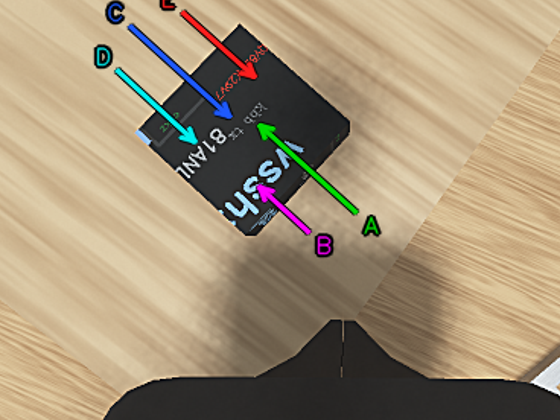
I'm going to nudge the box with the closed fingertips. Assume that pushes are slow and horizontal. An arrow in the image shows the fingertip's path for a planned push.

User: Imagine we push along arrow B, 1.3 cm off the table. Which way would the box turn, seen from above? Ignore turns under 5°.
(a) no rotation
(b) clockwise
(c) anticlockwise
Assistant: b
